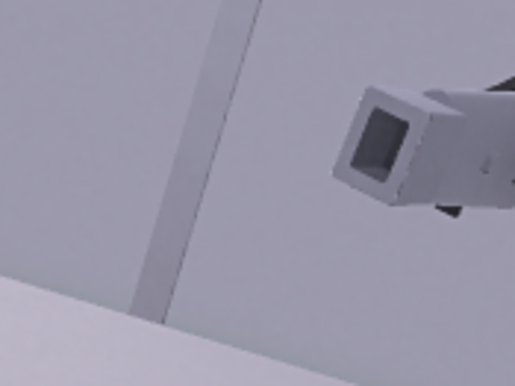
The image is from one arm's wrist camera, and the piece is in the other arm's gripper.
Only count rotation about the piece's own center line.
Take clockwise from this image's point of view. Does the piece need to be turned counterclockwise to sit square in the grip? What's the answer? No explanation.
no
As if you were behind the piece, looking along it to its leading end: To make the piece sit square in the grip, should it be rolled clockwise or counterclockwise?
counterclockwise
